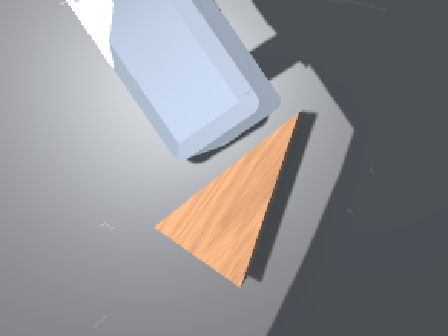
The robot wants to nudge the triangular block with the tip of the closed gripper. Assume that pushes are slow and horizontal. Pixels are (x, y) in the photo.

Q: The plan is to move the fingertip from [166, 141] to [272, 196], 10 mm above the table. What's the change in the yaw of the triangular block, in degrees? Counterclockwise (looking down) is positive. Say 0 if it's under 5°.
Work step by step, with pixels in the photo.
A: In the photo, it goes mostly right.
The center of mass is at [235, 205].
The push's line passes above the center of mass.
Pushing right, above the center of mass, turns it clockwise.
Answer: -29
